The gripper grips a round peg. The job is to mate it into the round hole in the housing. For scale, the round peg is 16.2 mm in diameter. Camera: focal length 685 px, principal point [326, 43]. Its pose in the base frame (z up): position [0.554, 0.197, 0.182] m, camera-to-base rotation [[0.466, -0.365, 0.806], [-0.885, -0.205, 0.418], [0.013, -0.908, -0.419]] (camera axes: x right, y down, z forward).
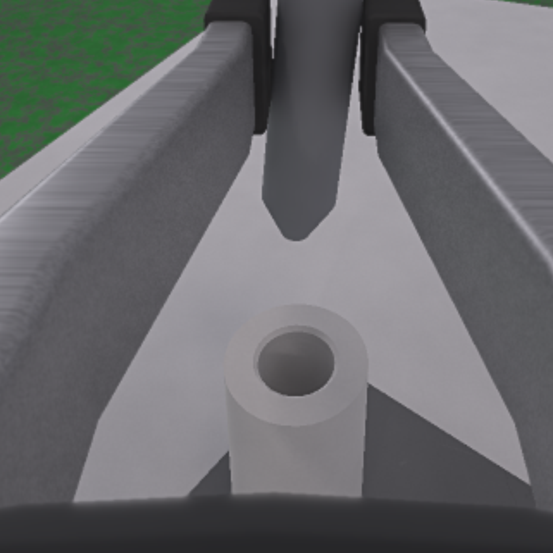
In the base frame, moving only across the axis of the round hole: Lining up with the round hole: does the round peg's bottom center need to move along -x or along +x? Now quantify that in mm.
-x, 13.8 mm
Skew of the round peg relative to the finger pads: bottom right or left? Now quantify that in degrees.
left, 5.4°
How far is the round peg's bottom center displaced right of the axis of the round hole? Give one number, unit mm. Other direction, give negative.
0.0
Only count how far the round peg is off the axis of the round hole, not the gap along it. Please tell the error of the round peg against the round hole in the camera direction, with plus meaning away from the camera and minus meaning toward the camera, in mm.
+16.1 mm
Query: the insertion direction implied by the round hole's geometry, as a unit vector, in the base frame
[0.00, 0.00, -1.00]
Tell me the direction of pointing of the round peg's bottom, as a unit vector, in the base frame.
[-0.04, 0.09, -1.00]
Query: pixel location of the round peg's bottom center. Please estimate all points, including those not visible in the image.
[295, 231]
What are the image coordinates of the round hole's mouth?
[296, 359]
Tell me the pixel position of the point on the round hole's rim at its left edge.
[257, 360]
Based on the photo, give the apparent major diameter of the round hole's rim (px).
77 px
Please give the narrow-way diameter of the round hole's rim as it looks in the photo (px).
64 px
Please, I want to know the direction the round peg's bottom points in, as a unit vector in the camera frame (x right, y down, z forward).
[-0.11, 0.90, 0.42]
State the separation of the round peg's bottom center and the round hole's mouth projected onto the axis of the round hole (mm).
21.1 mm
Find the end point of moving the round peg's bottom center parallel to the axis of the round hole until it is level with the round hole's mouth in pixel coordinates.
[295, 302]
